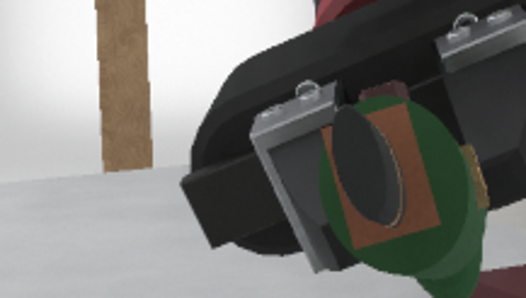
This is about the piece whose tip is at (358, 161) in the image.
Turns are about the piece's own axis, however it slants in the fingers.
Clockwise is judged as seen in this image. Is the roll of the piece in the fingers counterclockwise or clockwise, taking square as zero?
clockwise
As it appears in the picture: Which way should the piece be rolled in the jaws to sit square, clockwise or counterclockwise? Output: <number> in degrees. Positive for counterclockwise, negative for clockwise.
5
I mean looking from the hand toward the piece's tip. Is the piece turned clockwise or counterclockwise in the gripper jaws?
counterclockwise
